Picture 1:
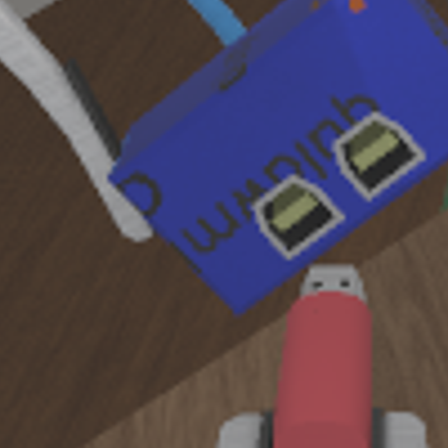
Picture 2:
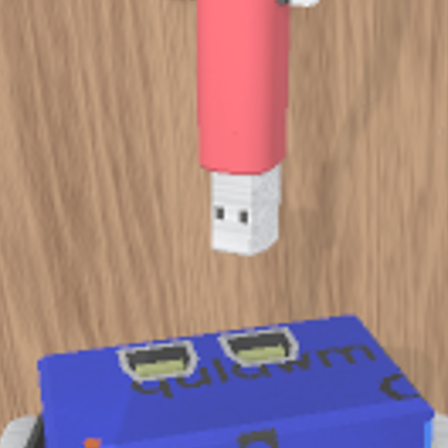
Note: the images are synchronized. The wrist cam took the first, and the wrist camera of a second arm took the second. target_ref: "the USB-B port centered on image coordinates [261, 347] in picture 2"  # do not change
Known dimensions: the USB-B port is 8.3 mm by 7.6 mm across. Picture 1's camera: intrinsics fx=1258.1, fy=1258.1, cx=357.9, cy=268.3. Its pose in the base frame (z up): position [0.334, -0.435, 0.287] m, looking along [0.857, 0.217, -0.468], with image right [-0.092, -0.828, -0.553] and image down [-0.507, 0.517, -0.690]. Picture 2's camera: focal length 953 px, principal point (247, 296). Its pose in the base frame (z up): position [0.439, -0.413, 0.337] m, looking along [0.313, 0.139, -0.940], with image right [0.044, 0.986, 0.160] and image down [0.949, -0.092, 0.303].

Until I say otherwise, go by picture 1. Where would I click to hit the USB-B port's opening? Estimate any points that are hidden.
(294, 214)

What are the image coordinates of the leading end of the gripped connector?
(333, 290)

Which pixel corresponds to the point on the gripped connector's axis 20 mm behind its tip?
(328, 366)

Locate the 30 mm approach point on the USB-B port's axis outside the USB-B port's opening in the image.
(289, 314)

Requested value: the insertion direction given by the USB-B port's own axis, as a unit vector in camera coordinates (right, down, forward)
[-0.03, -0.42, 0.91]

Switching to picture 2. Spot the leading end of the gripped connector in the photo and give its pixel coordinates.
(241, 244)

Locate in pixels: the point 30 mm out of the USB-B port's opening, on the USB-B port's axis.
(256, 134)

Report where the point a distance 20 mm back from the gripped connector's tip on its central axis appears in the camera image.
(243, 102)

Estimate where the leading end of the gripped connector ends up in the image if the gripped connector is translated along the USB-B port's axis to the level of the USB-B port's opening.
(244, 324)

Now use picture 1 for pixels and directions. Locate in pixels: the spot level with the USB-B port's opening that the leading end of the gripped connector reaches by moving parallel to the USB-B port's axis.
(332, 251)

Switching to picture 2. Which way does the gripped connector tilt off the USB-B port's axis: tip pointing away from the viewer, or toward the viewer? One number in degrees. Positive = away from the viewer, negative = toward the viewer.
1

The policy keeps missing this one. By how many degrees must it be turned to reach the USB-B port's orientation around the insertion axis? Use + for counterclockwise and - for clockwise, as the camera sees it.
37°

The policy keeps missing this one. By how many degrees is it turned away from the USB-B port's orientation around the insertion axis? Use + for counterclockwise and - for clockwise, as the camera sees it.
-37°

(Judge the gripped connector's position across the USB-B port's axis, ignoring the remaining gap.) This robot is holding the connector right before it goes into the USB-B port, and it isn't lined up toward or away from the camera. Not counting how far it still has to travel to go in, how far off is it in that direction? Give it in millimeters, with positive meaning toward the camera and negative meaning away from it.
-7.2 mm

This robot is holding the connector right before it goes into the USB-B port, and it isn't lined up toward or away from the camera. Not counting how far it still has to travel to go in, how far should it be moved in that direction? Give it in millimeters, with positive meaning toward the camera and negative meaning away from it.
+7.2 mm

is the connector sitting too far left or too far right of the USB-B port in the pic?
too far left

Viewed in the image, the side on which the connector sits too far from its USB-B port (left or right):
Left

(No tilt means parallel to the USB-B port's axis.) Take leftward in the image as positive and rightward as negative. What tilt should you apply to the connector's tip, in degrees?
-2°

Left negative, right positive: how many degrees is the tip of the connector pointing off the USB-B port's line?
-2°

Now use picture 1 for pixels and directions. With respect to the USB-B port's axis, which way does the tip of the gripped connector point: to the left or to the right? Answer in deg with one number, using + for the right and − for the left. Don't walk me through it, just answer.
2
